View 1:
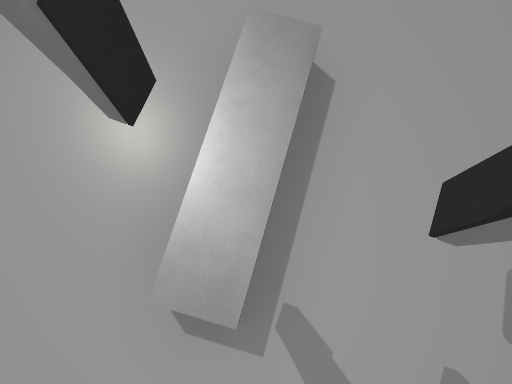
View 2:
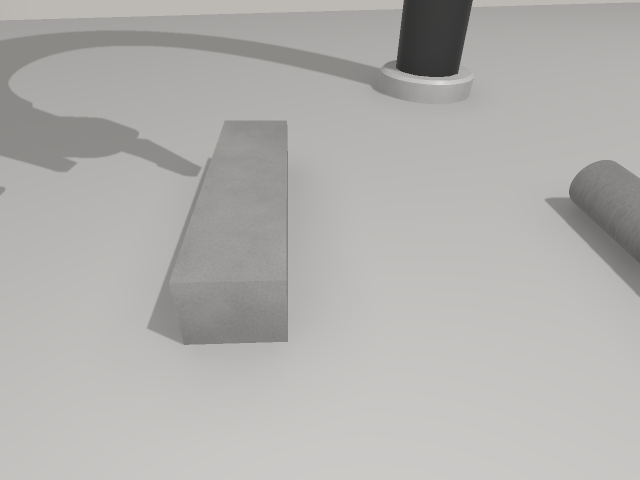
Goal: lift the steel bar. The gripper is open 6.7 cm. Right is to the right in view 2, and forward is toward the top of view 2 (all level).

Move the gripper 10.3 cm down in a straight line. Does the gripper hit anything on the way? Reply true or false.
true
